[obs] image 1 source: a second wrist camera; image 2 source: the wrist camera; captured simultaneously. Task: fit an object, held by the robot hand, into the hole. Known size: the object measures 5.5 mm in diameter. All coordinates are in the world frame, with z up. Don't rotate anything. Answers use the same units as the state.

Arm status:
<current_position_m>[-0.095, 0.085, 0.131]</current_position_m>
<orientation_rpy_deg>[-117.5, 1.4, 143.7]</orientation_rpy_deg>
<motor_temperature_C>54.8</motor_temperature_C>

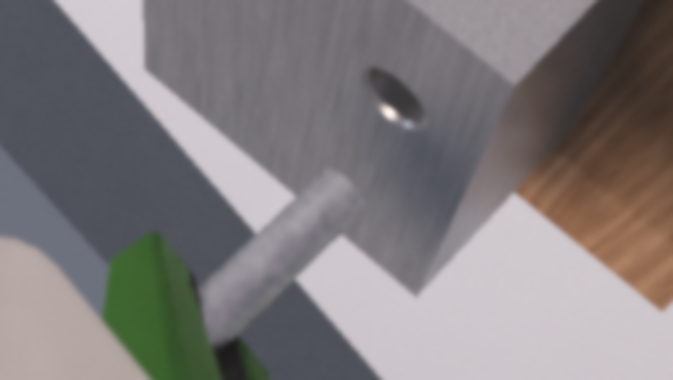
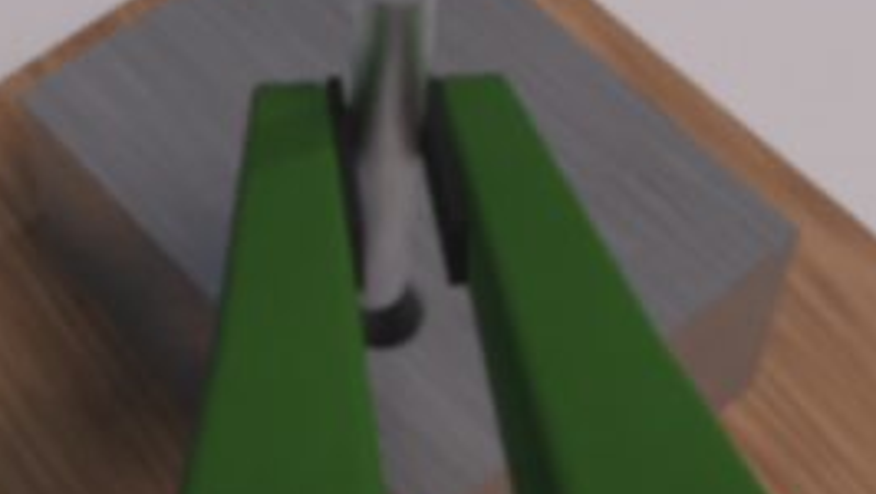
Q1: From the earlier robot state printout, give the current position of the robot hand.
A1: [-0.095, 0.085, 0.131]

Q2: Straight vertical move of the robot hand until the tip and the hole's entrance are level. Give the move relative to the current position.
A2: [0.000, 0.000, -0.011]

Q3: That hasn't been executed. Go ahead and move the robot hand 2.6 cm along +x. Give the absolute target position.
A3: [-0.069, 0.085, 0.131]
